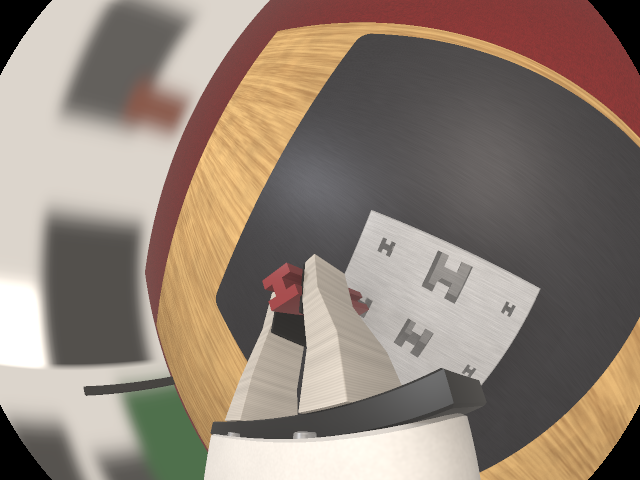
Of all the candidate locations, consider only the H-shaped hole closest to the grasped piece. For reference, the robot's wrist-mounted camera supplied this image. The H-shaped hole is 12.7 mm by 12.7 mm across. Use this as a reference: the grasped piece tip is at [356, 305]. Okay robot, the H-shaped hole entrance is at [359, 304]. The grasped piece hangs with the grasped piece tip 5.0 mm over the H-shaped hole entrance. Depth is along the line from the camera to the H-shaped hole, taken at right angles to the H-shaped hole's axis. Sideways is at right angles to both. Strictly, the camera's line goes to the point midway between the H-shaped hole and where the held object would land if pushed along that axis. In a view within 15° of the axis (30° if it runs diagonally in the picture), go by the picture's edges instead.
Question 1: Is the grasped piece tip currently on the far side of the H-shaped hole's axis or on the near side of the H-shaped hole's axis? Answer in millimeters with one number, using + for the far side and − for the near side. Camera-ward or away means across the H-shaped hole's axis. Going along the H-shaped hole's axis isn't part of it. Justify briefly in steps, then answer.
Tip at [356, 305], H-shaped hole at [359, 304]
Gap along the axis ≈ 5.0 mm
Pushed straight in, it lands at [359, 304]
Its miss has a component of 0.1 px to the near side
Scale that way ≈ 1.4 px/mm
Offset = 0.1 / 1.4 = 0.1 mm
Answer: -0.1
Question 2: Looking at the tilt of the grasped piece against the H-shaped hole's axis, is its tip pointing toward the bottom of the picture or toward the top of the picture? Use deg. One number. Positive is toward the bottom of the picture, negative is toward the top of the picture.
11
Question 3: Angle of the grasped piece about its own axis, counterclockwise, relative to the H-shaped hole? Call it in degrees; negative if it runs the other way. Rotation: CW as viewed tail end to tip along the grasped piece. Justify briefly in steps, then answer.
Across its tip, its midline runs from [351, 297] to [360, 314]
Matched to the H-shaped hole, that would run from [348, 300] to [364, 311]
So it's rolled about 28° clockwise
Answer: -28
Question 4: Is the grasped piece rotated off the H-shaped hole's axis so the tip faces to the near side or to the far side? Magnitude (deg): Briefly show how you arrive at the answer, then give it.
Tip at [356, 305]
50 mm back along its center line: [311, 295]
If it were straight, that would be at [300, 323]
The difference has a component of 16.3 px to the near side
At about 1.76 px/mm, that's 16.3 / 1.76 = 9.3 mm
Its tail end leans asin(9.3 / 50) = 11° that way, so its tip points to the far side
Answer: 11° to the far side
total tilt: 16°
